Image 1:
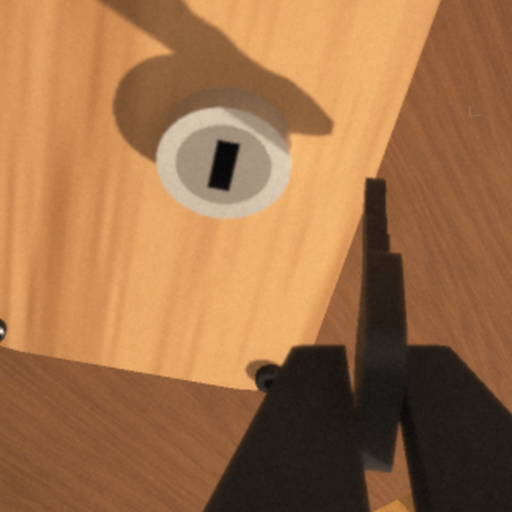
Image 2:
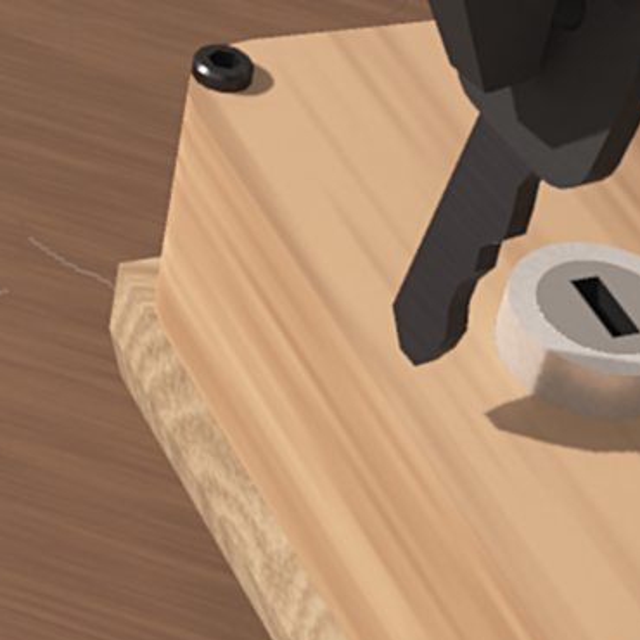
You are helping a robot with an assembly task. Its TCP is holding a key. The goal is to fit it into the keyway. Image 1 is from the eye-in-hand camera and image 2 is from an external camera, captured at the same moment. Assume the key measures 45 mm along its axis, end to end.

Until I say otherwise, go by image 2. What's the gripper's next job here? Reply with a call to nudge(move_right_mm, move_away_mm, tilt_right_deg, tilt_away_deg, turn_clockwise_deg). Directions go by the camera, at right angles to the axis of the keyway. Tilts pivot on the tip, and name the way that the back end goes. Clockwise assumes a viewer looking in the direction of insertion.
nudge(15.9, 15.8, -8, -1, 11)
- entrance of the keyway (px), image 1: (223, 165)
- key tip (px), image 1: (374, 185)
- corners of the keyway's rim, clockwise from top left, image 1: (217, 139), (240, 143), (229, 191), (206, 187)
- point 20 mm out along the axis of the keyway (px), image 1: (211, 256)
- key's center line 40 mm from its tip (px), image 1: (377, 384)
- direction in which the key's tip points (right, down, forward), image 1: [0.14, -0.44, 0.89]
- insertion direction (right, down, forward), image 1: [0.05, -0.53, 0.84]
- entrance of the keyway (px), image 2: (605, 306)
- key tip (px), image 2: (418, 354)
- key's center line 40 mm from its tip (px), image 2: (577, 17)
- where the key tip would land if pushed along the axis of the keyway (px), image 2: (417, 357)
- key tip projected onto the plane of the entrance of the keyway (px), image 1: (374, 183)
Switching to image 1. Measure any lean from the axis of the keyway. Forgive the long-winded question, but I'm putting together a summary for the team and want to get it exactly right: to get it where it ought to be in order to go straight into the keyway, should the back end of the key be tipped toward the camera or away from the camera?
Away
